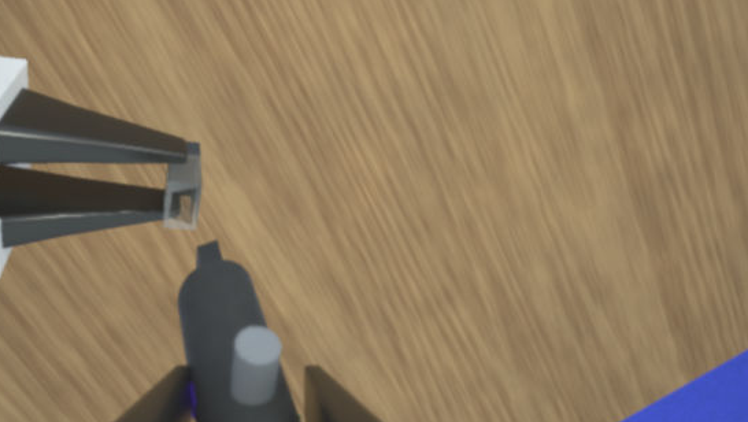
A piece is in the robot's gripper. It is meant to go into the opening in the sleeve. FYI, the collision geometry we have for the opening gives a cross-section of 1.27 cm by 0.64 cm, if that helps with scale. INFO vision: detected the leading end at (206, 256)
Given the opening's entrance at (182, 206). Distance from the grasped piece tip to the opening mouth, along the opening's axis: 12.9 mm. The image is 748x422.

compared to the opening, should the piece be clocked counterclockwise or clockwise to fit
clockwise
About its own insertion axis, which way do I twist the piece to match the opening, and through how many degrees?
Clockwise, through 4.6 degrees.
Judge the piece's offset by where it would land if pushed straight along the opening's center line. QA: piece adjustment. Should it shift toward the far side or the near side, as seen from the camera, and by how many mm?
Near side, 7.0 mm
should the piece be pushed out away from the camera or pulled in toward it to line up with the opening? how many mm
pulled in toward the camera, 7.0 mm
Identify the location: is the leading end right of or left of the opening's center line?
Right
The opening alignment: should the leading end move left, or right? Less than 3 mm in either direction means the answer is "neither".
Left
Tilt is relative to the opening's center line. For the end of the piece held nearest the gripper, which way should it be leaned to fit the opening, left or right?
left
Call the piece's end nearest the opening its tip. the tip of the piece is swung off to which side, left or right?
left
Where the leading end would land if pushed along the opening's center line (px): (204, 225)
